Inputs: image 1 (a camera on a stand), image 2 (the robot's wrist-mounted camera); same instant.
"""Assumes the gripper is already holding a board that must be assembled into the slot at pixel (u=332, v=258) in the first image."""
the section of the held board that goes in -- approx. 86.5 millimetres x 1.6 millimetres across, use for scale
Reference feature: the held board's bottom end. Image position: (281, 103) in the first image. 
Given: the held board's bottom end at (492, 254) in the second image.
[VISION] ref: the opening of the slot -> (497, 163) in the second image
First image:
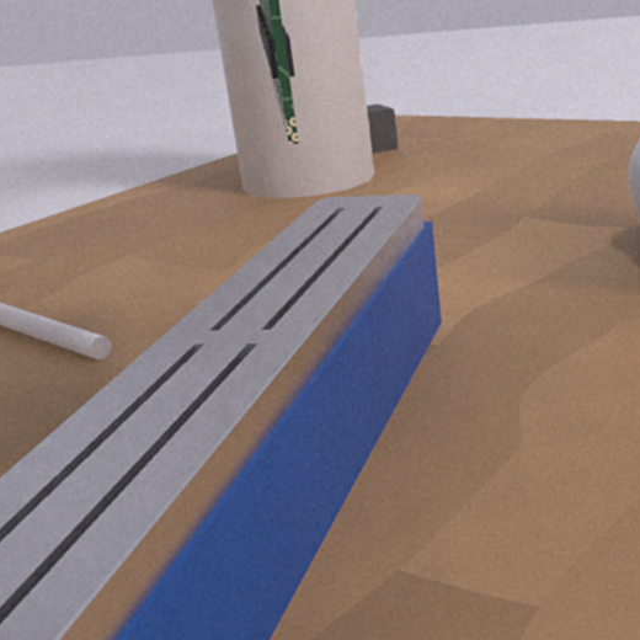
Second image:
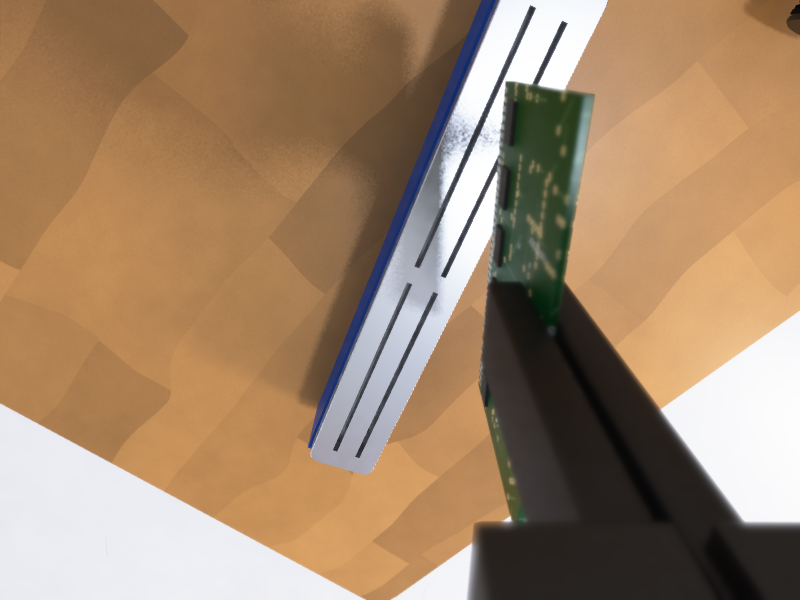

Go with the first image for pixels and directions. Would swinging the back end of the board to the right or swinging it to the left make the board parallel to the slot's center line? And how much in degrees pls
0.0 degrees
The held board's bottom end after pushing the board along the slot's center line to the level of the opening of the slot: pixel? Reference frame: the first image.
(307, 285)
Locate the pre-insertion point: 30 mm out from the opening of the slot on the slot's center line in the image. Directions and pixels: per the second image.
(517, 184)
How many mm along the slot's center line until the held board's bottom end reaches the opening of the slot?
37.8 mm
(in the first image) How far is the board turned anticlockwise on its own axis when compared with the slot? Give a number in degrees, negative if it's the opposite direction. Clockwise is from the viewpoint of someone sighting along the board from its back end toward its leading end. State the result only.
+21.7
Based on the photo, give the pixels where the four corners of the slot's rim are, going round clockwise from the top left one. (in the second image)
(559, 26), (565, 29), (447, 274), (442, 272)
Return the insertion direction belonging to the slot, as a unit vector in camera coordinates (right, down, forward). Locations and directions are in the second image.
[0.00, -0.44, 0.90]
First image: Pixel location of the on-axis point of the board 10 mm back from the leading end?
(274, 51)
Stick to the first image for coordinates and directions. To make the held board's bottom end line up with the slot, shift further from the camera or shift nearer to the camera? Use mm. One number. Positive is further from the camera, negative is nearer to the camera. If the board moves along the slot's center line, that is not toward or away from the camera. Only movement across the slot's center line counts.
+17.3
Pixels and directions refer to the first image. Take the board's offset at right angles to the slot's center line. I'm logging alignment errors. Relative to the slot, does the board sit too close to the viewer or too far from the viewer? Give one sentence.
It sits too close to the viewer.
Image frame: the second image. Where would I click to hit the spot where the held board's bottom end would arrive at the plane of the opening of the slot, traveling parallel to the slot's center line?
(473, 214)
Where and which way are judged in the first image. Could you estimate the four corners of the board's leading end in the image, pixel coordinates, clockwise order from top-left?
(270, 77), (277, 76), (298, 141), (288, 142)
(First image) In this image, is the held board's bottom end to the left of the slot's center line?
yes
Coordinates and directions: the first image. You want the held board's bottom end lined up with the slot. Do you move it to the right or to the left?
right
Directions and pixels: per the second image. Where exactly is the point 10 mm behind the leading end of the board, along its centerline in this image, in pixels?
(499, 268)
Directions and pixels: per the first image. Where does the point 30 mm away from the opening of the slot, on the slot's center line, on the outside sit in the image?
(314, 124)
